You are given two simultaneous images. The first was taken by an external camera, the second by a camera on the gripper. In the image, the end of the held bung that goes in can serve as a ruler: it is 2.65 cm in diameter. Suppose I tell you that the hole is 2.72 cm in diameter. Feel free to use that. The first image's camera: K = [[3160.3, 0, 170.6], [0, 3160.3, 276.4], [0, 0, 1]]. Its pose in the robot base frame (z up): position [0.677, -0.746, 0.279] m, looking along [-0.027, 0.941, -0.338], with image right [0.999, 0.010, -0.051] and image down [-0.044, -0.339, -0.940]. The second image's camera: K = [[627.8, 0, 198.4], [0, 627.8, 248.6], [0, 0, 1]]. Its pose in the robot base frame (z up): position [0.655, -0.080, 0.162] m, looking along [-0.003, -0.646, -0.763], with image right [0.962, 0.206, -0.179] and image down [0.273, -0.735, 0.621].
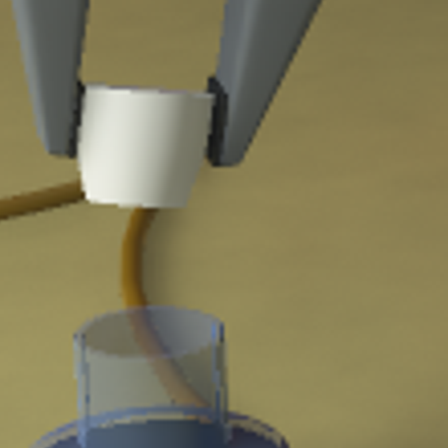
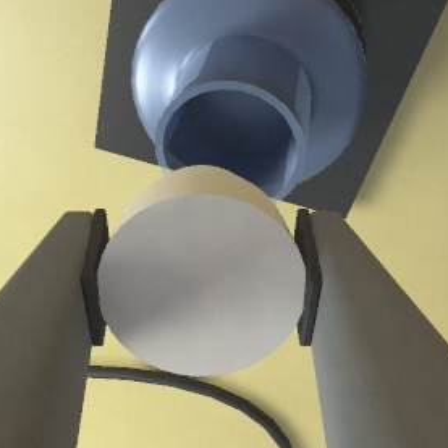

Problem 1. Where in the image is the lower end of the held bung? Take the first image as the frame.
[135, 202]
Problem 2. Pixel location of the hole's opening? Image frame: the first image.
[148, 332]
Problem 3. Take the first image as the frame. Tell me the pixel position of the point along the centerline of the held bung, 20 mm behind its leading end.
[143, 103]
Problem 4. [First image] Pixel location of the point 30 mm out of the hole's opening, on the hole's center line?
[140, 192]
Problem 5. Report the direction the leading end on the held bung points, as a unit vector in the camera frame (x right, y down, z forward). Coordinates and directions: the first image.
[-0.07, 0.99, 0.09]
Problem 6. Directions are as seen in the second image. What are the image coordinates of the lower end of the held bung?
[201, 222]
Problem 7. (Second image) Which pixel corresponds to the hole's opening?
[228, 152]
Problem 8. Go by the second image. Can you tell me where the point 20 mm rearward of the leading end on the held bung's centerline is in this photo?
[201, 281]
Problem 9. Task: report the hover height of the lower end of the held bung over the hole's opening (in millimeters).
27.1 mm
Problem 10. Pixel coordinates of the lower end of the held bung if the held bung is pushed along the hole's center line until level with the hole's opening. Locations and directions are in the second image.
[225, 142]
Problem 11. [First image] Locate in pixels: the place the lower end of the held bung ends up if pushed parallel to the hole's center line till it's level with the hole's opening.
[143, 329]
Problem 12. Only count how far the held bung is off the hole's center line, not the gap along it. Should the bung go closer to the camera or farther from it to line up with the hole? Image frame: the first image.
Closer
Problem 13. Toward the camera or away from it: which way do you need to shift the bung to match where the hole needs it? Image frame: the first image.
Toward
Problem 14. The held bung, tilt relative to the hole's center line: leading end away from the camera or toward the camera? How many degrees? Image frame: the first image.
toward, 14 degrees
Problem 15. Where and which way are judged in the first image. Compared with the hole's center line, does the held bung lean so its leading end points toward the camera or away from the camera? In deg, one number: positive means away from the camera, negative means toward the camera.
-14
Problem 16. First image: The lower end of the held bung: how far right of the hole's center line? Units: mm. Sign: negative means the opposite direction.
-1.1
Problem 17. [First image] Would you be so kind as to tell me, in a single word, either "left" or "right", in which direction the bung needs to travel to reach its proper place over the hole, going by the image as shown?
right
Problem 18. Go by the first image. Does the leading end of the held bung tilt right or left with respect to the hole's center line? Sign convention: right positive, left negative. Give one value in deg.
-7
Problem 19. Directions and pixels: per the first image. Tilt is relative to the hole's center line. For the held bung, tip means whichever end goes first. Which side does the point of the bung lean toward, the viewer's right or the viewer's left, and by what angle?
The viewer's left, 7°
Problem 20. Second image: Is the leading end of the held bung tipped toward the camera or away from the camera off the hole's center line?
away
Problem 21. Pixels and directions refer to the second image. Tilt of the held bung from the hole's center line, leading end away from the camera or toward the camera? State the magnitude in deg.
away, 15 degrees
